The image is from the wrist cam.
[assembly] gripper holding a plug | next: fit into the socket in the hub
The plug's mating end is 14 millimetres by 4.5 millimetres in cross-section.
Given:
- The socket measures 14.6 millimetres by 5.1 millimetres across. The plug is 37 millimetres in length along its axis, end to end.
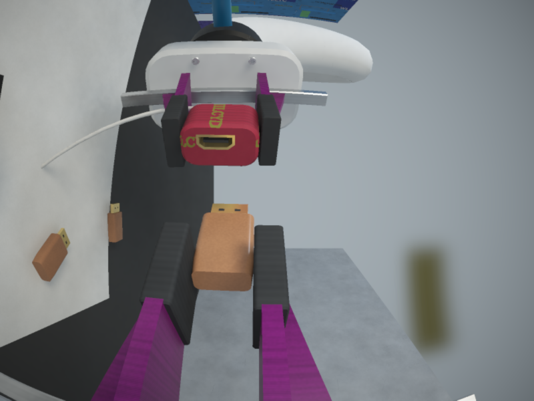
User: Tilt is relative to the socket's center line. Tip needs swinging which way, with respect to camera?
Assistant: Toward the camera.
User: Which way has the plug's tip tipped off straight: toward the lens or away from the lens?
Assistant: Away from the lens, by 8°.
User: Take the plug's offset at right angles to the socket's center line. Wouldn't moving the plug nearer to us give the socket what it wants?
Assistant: Yes
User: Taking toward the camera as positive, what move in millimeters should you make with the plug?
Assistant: 13.6 mm
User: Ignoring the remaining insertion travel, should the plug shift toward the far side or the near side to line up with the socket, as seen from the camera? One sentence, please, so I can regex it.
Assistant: It should shift toward the near side.
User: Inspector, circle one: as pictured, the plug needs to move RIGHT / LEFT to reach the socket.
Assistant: Left
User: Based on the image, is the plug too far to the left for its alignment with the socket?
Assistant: No
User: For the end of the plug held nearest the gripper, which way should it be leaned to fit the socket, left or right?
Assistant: right
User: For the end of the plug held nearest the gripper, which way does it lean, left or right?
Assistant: left
